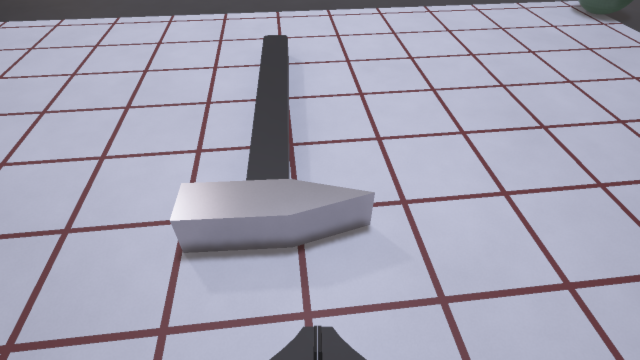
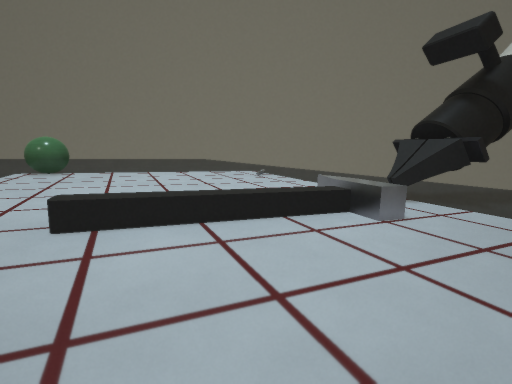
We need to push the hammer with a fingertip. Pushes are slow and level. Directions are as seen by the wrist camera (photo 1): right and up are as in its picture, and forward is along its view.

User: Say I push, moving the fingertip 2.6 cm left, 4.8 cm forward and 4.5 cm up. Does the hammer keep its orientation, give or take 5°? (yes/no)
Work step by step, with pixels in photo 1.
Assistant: The push goes from [317, 343] to [263, 203].
In photo 1, it goes mostly up.
The center of mass is at [262, 195]. Projected to the push's height, it's at [261, 188].
The push's line passes through the center of mass.
Pushing up, through the center of mass, slides it with almost no turn.
Answer: yes

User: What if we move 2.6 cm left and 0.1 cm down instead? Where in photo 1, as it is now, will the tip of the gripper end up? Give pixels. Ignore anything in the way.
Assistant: [240, 345]
